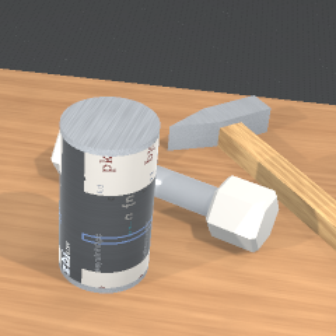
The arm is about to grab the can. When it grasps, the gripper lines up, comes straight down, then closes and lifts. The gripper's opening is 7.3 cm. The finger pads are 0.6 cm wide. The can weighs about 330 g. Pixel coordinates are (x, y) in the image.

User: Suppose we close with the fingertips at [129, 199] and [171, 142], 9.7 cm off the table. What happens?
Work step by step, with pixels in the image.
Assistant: Way in: clear.
The fingers overlap it by 2.5 cm from their tips.
They meet a corner or a slope.
That's too steep for friction to hold.
Answer: It slips out as the fingers close.
